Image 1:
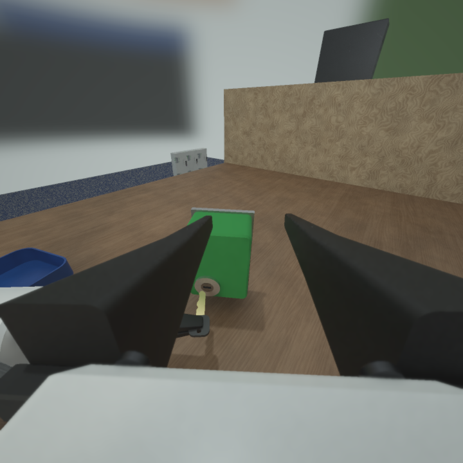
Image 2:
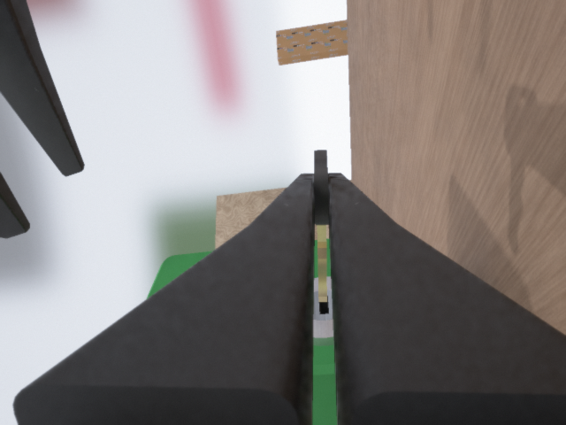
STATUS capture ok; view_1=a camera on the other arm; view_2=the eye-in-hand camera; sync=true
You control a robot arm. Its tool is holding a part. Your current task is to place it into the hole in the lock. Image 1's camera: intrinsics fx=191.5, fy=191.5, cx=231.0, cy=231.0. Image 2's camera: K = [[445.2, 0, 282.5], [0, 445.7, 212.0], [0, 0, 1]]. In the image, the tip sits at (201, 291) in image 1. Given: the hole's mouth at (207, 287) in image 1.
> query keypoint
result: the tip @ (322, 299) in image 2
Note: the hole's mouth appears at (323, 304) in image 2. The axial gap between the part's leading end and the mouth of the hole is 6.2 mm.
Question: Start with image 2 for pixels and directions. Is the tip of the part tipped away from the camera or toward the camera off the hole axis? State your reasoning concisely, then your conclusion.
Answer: Tip at (322, 299)
30 mm back along its center line: (321, 208)
If it were straight, that would be at (311, 217)
The difference has a component of 8.7 px away from the camera
At about 1.86 px/mm, that's 8.7 / 1.86 = 4.7 mm
Its tail end leans asin(4.7 / 30) = 9° that way, so its tip points toward the camera
So: Toward
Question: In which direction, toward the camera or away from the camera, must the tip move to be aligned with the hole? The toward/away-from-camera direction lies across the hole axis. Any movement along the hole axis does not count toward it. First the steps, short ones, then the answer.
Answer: Image 2: tip at (322, 299), hole at (323, 304)
Image 1: tip at (201, 291), hole at (207, 287)
Let g be the gap along the axis, d the offset away from image 2's camera, and s the offset to the right in image 2
s ≈ -0.1 mm
In image 2 it looks 1.5 mm out along the axis: 0.73 g + 0.68 d = 1.5
In image 1 it looks -4.3 mm across the axis (right is positive): 0.96 d + 0.28 s = -4.3
Solving: g = 6.2 mm, d = -4.4 mm
So: Away
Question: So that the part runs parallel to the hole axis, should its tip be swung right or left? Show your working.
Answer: Tip at (322, 299)
30 mm back along its center line: (321, 208)
If it were straight, that would be at (311, 217)
The difference has a component of 11.7 px right
At about 3.61 px/mm, that's 11.7 / 3.61 = 3.2 mm
Its tail end leans asin(3.2 / 30) = 6° that way, so its tip points left
So: Right
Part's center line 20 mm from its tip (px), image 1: (200, 308)
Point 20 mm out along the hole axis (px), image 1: (203, 302)
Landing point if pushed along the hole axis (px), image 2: (325, 314)
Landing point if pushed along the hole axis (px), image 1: (203, 287)
